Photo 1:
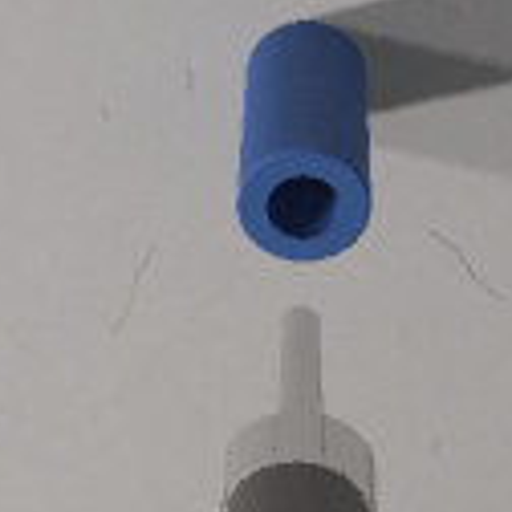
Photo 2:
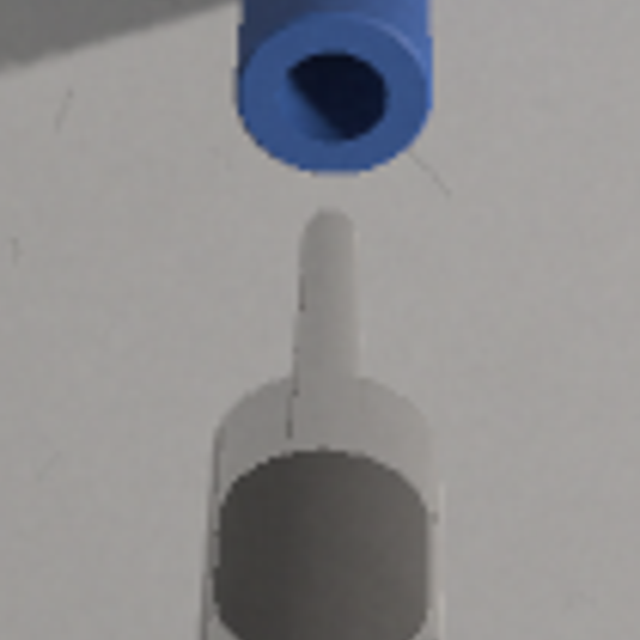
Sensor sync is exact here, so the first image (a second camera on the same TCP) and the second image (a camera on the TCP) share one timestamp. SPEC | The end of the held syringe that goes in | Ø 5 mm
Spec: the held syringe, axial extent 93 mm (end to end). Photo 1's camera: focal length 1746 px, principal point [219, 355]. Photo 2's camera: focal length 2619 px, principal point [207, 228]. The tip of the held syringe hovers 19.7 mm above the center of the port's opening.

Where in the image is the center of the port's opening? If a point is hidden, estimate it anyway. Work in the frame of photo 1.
[303, 207]
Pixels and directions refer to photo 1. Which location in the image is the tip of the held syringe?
[300, 321]
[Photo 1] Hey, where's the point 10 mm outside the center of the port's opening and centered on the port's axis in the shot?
[302, 256]
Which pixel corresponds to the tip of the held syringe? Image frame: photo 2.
[330, 232]
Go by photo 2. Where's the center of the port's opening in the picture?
[333, 97]
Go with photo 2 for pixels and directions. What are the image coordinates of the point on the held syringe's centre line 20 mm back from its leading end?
[326, 416]
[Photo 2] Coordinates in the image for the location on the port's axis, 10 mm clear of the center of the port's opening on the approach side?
[331, 172]
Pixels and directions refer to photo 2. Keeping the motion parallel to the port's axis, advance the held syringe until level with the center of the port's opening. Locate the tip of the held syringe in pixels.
[333, 79]
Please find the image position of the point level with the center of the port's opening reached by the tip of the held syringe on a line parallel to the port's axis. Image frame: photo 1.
[302, 220]
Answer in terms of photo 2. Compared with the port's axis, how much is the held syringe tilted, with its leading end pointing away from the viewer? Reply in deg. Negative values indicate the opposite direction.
0
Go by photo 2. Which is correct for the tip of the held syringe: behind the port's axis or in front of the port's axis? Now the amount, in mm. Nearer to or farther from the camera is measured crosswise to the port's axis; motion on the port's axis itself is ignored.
In front, 1.7 mm
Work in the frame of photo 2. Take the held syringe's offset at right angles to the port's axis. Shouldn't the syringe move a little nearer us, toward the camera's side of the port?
No
